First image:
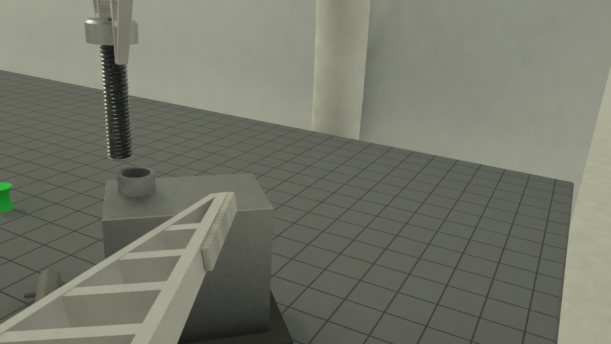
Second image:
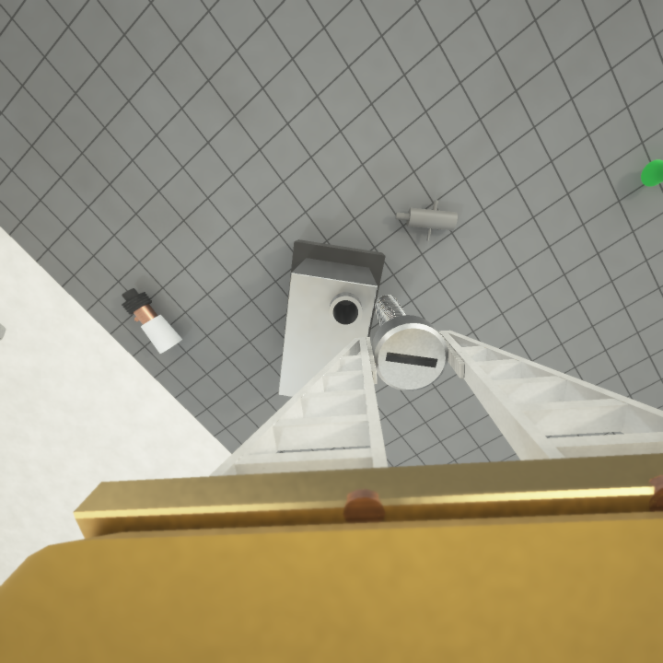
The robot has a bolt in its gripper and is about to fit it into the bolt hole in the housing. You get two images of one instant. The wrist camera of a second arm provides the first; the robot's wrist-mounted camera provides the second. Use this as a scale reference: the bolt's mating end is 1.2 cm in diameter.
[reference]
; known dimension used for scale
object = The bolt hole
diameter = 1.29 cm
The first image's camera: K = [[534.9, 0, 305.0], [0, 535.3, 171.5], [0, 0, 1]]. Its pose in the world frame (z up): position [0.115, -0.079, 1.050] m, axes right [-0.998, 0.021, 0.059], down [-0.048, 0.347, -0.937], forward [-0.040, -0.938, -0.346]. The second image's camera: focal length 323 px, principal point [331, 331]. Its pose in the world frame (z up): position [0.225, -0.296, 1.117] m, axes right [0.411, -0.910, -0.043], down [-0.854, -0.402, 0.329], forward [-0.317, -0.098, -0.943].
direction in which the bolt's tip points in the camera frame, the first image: [-0.06, 0.94, 0.35]
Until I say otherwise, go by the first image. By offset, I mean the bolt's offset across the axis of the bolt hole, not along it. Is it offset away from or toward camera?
Away
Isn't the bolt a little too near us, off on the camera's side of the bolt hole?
No
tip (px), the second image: [386, 305]
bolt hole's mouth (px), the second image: [345, 312]
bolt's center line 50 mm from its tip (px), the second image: [403, 341]
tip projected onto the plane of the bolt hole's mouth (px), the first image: [120, 159]
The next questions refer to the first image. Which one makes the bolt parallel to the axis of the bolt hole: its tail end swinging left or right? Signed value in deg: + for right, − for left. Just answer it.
0
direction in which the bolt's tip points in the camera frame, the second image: [0.04, -0.33, 0.94]
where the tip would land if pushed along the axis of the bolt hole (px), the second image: [386, 305]
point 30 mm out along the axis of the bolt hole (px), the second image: [345, 332]
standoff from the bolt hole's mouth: 1.3 mm
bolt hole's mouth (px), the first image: [135, 172]
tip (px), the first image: [120, 157]
